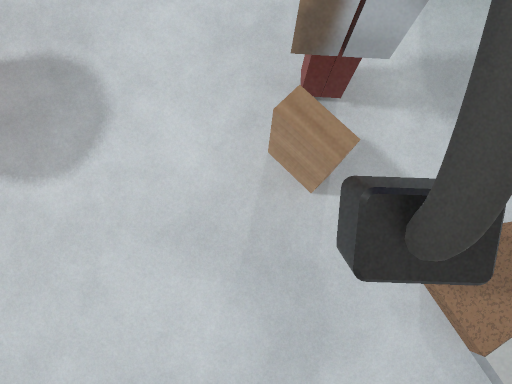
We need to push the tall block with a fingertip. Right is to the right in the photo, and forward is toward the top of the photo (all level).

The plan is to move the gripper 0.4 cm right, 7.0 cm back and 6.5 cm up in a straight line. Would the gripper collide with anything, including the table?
Yes.
